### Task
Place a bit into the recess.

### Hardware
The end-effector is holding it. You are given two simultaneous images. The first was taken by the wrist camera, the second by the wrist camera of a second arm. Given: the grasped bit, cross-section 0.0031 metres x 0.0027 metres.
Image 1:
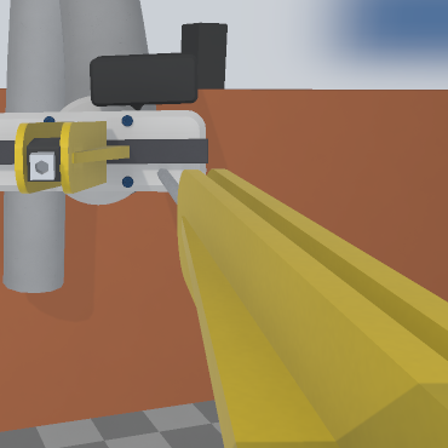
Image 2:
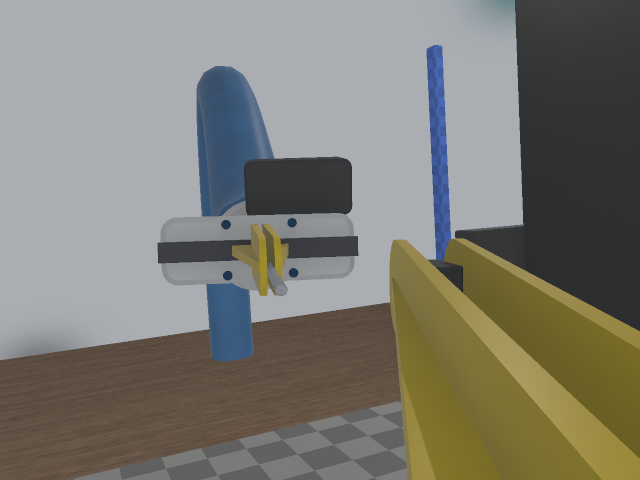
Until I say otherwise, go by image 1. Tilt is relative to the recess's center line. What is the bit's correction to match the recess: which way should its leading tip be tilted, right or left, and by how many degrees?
Right, 3 degrees
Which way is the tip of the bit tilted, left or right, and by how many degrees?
Left, 3 degrees
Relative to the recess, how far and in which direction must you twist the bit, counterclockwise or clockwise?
Twist it 20° clockwise.
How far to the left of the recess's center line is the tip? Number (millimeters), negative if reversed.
-32
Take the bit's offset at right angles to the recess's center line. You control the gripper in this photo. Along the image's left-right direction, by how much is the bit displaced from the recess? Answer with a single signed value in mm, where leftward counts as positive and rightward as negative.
-32 mm
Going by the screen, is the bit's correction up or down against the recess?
The correction is up on the screen.
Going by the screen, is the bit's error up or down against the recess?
The error is down on the screen.
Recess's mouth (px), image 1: x=41, y=167
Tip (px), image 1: x=162, y=173
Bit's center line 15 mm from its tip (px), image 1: x=171, y=185
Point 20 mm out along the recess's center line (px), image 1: x=33, y=182
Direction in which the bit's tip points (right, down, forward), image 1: [0.00, -0.16, 0.99]
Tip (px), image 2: x=281, y=290
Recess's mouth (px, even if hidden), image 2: x=412, y=278
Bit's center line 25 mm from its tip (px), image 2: x=275, y=278
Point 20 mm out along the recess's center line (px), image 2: x=394, y=270
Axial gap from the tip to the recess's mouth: 0 mm
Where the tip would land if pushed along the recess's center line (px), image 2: x=281, y=290
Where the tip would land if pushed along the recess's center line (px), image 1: x=162, y=173
